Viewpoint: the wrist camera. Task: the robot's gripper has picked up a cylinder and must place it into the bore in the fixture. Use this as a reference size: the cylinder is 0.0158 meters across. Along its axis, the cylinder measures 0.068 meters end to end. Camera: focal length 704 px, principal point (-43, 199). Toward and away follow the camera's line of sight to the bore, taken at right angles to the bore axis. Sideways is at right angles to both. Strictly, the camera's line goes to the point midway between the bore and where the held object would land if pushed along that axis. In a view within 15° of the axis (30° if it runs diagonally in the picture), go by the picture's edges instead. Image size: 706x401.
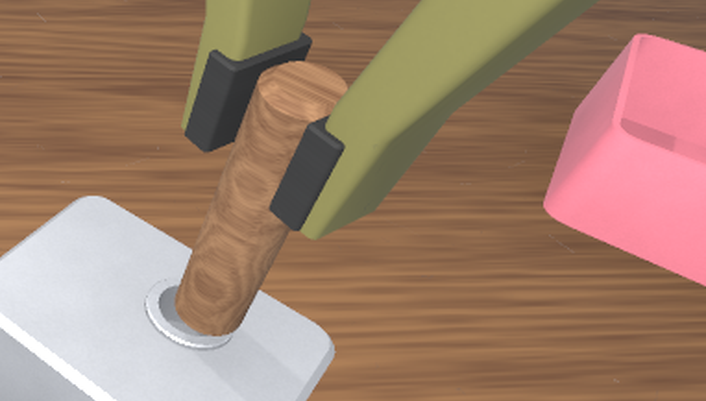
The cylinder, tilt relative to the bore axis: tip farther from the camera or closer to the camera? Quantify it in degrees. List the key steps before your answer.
If it were straight, the cylinder would be seen about 46° from end-on
It's seen about 39° from end-on
Its top leans 46 - 39 = 7° closer to the camera, so its tip points farther from the camera
Answer: Farther, 7°
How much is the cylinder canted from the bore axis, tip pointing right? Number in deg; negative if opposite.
1
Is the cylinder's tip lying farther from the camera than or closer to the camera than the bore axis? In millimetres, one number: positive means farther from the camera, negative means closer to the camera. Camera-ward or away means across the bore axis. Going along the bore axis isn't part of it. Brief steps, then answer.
Tip at (206, 312), bore at (191, 309)
Gap along the axis ≈ 3.7 mm
Pushed straight in, it lands at (201, 322)
Its miss has a component of 6.5 px closer to the camera
Scale that way ≈ 2.9 px/mm
Offset = 6.5 / 2.9 = 2.2 mm
Answer: -2.2
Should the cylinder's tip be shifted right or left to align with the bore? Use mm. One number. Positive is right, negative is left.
-3.3
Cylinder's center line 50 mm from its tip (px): (275, 159)
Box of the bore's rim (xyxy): [158, 285, 224, 336]
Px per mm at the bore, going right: 4.3
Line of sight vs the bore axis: 45°
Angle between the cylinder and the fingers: 0°
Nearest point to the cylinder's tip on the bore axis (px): (195, 300)
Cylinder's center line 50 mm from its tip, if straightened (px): (288, 144)
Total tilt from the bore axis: 7°
